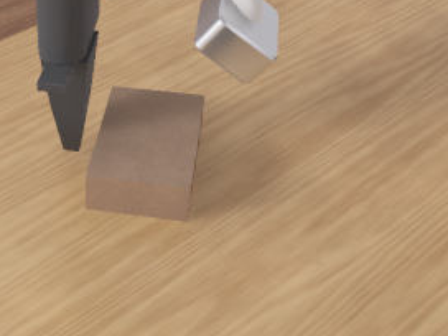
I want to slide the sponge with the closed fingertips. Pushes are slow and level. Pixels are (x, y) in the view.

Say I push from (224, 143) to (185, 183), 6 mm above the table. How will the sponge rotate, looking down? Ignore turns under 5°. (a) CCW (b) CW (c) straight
b
